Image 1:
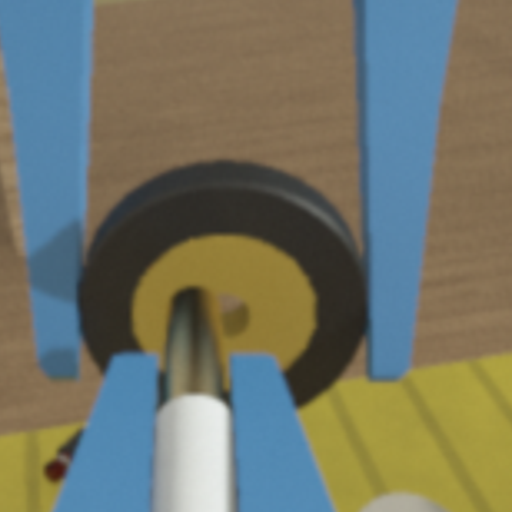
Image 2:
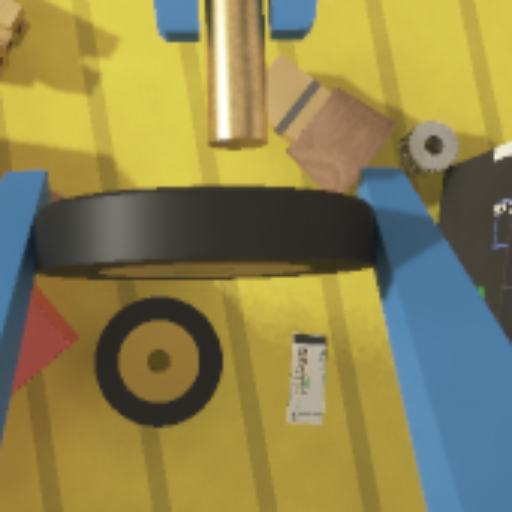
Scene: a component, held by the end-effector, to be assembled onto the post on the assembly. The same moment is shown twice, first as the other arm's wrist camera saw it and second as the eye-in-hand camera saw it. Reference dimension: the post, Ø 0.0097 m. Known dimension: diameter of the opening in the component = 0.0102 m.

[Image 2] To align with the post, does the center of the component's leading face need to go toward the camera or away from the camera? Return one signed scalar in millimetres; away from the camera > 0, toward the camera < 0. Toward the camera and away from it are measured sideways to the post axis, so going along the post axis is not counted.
-7.8
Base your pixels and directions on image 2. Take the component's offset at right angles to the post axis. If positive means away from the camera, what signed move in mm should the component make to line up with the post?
-7.8 mm
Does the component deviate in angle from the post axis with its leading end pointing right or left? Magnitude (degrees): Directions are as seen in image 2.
0°
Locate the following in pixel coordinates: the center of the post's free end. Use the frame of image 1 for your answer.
(194, 309)
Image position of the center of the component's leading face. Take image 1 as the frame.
(223, 317)
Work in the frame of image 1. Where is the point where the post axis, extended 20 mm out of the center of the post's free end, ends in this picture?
(194, 254)
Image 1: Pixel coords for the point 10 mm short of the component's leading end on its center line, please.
(222, 290)
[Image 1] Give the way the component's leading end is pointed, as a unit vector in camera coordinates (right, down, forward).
[0.00, 0.55, -0.83]
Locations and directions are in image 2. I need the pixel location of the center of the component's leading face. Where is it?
(204, 211)
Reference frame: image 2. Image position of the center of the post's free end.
(238, 143)
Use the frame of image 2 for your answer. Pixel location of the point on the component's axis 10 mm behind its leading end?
(205, 270)
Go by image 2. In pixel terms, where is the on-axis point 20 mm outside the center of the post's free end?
(241, 268)
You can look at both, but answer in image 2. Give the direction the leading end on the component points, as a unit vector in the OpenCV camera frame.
[-0.02, -0.99, 0.16]
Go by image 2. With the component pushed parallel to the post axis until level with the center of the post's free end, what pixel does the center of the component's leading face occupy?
(203, 154)
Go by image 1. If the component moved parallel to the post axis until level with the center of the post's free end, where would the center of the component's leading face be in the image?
(225, 345)
